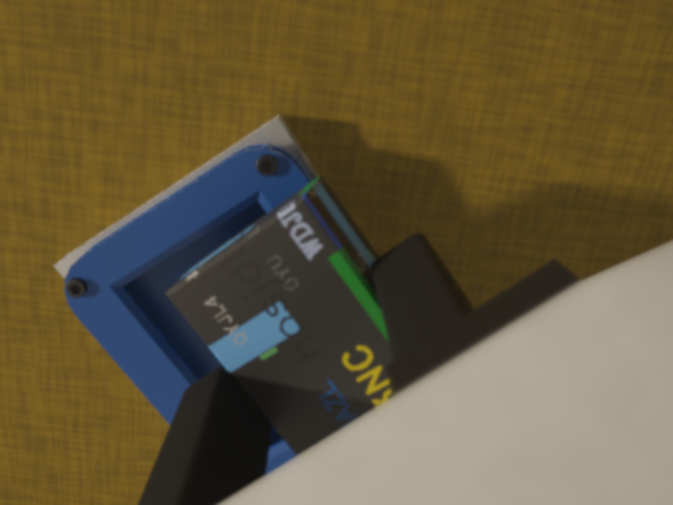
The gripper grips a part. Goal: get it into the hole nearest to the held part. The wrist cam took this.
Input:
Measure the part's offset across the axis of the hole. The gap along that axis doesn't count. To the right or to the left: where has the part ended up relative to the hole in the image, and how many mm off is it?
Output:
To the right, 16.6 mm

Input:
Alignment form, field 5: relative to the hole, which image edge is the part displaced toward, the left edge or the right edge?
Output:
Right edge

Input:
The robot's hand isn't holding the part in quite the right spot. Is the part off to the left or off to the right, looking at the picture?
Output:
It's off to the right.

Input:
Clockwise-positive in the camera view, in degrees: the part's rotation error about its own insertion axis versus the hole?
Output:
-4°

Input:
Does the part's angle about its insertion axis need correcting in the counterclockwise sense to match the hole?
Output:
No.

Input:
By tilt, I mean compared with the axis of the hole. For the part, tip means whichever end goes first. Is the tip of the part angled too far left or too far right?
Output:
Too far right

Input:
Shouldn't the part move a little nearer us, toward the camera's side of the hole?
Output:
No
